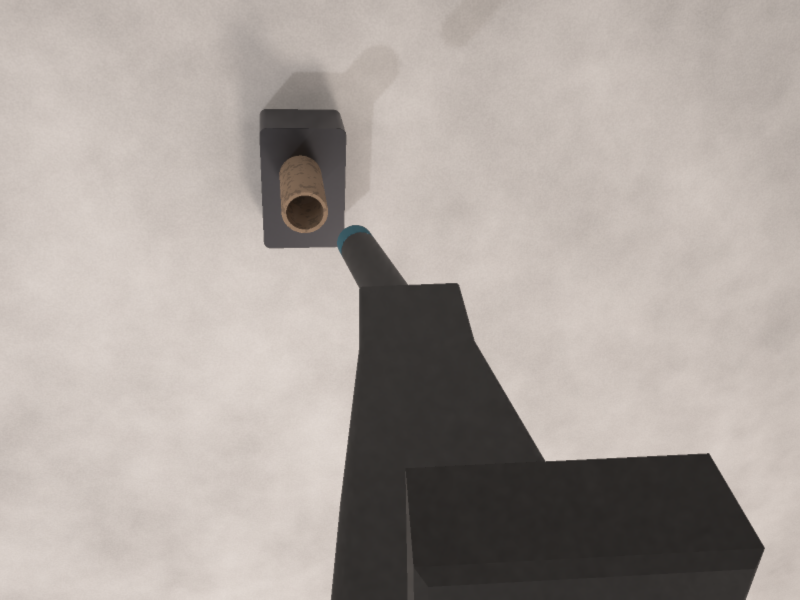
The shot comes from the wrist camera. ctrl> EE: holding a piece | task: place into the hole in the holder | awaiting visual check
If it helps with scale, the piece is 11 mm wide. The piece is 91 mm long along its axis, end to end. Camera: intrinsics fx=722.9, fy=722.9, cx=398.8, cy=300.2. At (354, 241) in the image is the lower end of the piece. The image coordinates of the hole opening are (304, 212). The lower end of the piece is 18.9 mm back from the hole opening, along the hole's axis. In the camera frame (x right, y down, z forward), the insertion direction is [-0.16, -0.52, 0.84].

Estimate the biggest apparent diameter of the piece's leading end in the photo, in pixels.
30 px

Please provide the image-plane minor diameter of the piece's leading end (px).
28 px

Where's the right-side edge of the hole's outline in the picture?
(323, 209)

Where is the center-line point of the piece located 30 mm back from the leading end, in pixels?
(374, 273)

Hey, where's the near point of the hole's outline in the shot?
(301, 195)

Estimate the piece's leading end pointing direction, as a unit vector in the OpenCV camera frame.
[-0.24, -0.36, 0.90]

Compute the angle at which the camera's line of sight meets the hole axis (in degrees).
25°

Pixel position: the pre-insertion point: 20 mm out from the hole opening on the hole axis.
(308, 240)

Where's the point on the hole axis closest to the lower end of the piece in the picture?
(308, 238)

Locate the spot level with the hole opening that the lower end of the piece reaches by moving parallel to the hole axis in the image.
(348, 215)

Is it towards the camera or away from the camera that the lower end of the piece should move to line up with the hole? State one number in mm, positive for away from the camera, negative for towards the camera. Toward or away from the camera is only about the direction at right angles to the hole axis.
-3

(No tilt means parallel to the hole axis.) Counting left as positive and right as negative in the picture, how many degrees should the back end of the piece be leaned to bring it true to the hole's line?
6°

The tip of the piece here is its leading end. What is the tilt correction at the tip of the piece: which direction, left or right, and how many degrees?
Right, 6°

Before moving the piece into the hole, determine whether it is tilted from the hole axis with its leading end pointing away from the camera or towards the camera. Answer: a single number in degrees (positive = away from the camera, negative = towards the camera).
9

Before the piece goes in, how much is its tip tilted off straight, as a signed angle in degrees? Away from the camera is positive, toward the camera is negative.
+9°

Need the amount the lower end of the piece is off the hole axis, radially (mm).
14 mm
